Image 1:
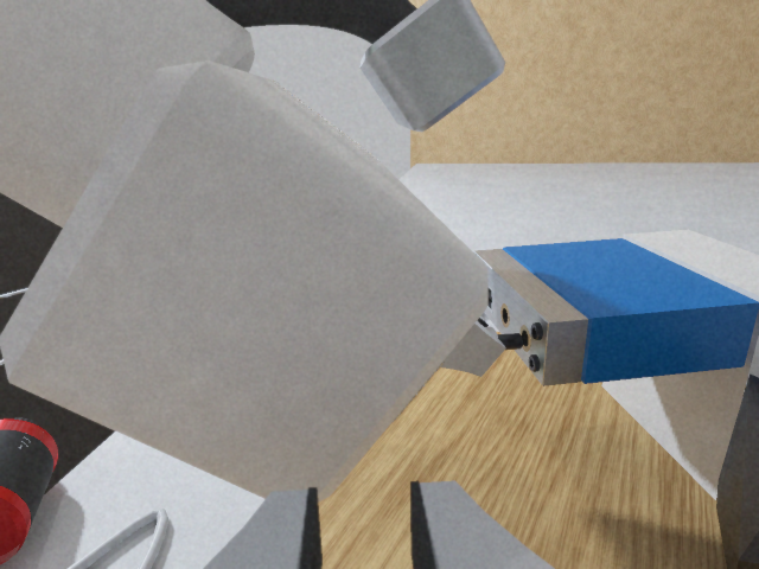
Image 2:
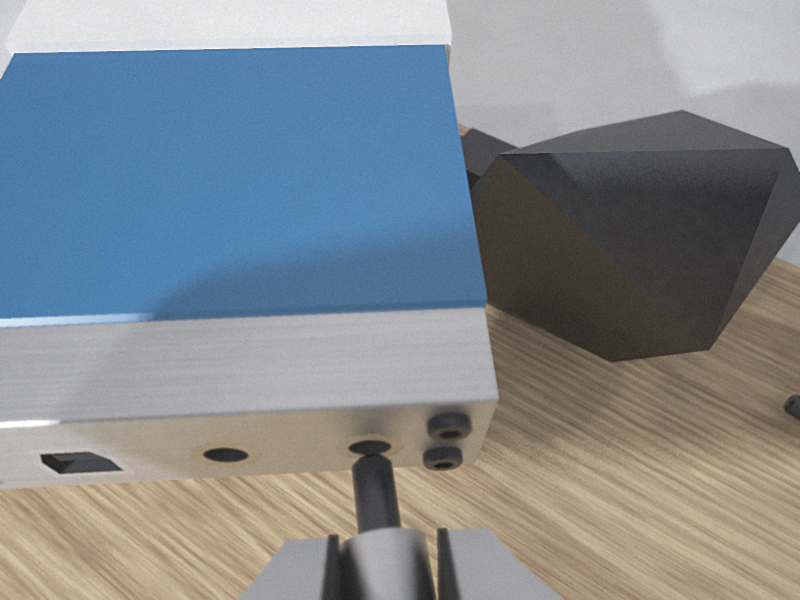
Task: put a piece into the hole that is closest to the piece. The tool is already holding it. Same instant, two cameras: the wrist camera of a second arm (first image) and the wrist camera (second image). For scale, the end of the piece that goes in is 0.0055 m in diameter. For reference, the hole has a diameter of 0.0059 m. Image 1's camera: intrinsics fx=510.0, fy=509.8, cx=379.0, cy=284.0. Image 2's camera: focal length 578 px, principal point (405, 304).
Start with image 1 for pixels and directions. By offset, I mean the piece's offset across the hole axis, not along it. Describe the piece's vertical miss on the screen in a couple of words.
Too far down
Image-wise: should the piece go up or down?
Up
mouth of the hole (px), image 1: (525, 338)
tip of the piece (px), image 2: (371, 460)
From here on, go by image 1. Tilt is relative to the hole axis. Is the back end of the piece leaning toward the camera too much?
Yes
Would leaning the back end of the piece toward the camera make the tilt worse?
Yes
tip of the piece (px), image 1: (521, 341)
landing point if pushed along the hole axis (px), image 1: (525, 340)
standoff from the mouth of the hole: 1.5 mm
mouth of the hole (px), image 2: (369, 447)
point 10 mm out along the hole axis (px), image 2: (372, 524)
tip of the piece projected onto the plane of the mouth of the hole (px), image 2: (370, 449)
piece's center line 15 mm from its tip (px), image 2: (386, 578)
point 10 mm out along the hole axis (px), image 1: (497, 341)
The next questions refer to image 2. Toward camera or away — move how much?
0.8 mm toward the camera.
